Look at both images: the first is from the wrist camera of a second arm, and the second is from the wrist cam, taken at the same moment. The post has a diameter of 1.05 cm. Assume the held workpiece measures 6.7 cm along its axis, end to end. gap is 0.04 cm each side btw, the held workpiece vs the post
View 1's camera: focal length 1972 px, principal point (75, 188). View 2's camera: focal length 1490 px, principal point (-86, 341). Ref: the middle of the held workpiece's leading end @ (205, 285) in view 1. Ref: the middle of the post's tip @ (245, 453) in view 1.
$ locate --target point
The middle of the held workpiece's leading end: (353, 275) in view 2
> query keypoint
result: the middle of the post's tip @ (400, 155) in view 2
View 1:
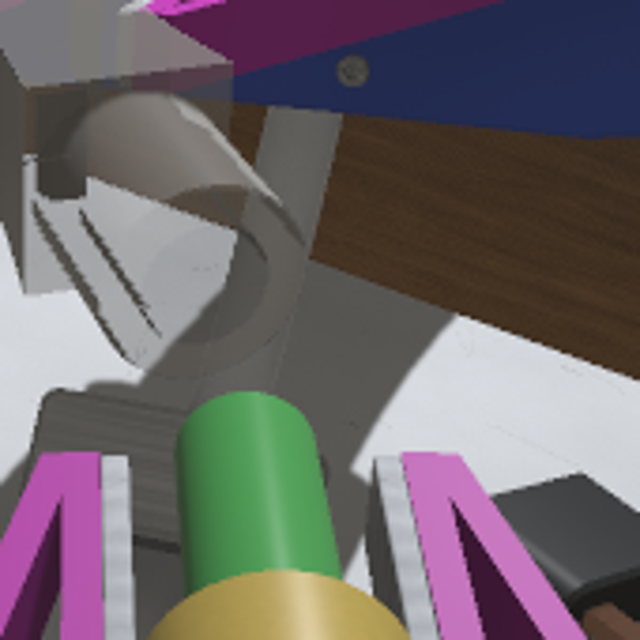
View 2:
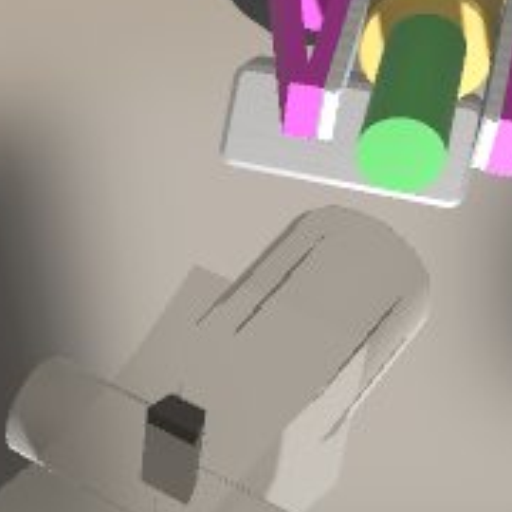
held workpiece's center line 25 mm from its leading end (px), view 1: (107, 154)
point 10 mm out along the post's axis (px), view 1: (236, 385)
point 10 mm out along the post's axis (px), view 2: (389, 201)
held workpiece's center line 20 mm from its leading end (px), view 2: (263, 378)
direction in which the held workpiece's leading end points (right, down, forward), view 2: [0.63, -0.56, 0.54]
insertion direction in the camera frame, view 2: [0.35, -0.62, 0.70]
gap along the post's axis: 20.8 mm
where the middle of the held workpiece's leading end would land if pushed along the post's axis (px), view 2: (378, 175)
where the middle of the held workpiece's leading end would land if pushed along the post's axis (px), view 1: (220, 414)

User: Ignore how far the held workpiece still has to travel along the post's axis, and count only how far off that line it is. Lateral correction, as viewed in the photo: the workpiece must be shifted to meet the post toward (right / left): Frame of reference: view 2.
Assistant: Right

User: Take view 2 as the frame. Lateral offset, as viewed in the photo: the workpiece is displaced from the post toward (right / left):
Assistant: Left

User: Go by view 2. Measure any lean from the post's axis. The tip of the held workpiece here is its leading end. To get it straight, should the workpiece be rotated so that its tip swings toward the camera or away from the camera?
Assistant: Away from the camera

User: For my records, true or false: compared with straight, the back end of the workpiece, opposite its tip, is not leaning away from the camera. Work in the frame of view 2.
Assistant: False

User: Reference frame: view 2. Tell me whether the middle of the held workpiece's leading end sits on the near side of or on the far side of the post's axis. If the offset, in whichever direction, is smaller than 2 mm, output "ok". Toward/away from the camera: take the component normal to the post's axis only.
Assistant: far side

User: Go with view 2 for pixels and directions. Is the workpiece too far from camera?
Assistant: Yes

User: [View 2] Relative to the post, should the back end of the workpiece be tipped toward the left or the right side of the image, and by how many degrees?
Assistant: Toward the right side, 18 degrees

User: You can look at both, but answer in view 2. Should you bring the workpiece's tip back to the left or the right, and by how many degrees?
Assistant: The left, 18°
